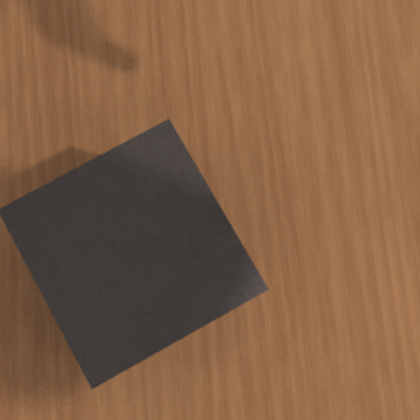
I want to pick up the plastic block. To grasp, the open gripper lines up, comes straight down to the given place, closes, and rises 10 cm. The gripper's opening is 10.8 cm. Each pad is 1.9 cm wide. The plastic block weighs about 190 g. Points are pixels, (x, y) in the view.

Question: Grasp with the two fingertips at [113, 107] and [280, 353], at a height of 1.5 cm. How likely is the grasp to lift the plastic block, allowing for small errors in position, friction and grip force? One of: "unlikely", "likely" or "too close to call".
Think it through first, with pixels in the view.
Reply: Way in: clear.
The fingers overlap it by 4.8 cm from their tips.
Width at the pads: 5.7 cm
Once gripped, the pads press on it head-on.
Weight: about 190 g
Center of mass: [129, 259], 2.7 cm horizontally from the middle of where it's gripped
The pads can hold that.
Answer: likely
